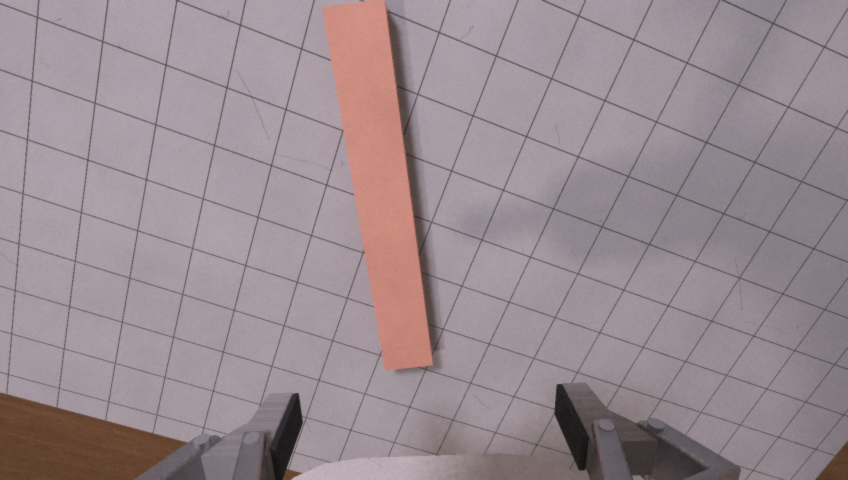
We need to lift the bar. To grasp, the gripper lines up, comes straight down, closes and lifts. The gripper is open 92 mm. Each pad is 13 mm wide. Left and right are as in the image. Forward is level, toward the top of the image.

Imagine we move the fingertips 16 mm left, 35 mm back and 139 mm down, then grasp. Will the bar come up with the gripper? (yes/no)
yes

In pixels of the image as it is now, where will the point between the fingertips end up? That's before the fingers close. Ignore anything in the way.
(400, 310)

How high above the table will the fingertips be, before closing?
13 mm

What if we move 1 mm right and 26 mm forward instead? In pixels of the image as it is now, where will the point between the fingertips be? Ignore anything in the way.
(431, 341)

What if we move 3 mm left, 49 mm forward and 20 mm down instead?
(418, 257)
